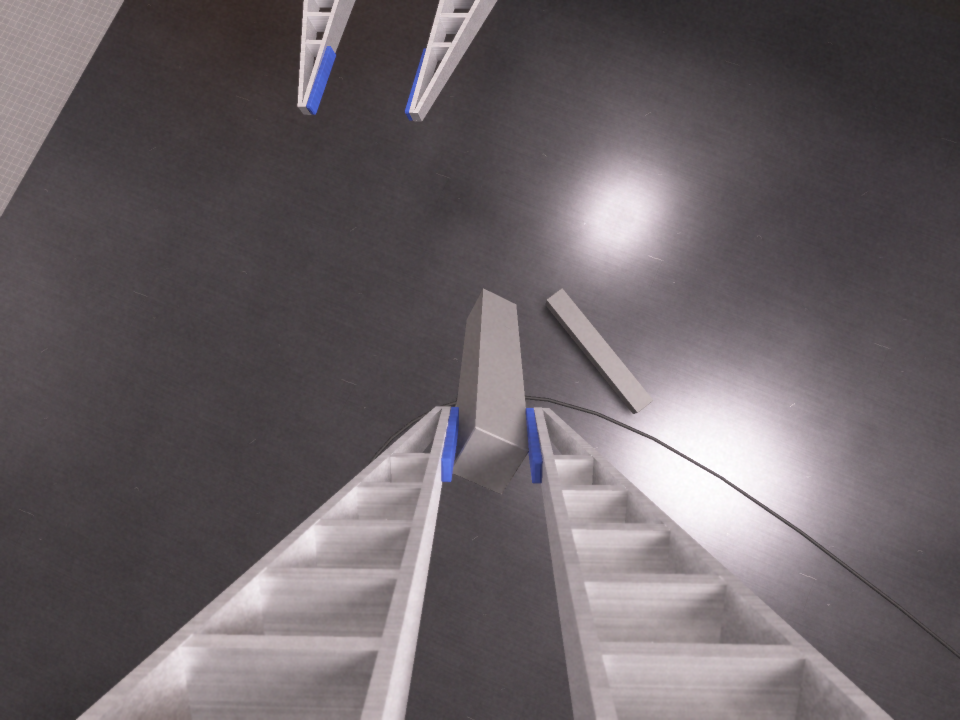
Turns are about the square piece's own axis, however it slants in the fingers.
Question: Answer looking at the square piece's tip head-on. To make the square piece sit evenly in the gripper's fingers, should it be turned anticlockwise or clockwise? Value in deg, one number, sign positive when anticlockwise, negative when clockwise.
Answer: -27

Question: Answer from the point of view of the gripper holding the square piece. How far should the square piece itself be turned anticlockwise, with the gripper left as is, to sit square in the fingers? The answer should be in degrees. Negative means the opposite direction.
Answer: 27

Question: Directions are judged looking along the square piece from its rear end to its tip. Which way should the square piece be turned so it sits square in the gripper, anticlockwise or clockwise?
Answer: Anticlockwise
